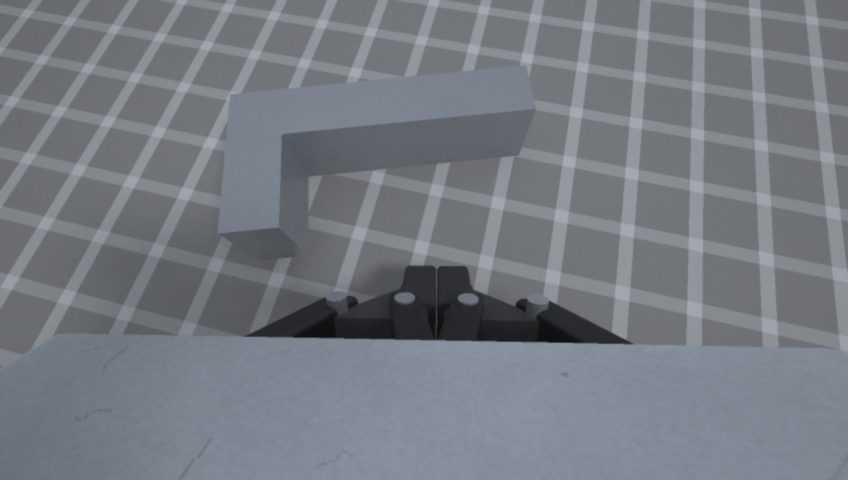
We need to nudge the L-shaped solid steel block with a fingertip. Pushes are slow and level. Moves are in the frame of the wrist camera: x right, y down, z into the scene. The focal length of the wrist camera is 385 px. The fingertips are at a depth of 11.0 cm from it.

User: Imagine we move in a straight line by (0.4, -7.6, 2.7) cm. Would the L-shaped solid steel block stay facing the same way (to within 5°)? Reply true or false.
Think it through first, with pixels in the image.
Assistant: The push goes from (436, 307) to (446, 80).
In the image, it goes mostly up.
The center of mass is at (358, 144). Projected to the push's height, it's at (360, 151).
The push's line passes right of the center of mass.
Pushing up, right of the center of mass, turns it counterclockwise.
Answer: false

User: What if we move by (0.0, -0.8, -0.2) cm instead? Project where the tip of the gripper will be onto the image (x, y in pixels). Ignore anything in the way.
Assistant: (436, 280)

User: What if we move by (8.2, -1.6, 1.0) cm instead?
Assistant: (700, 249)
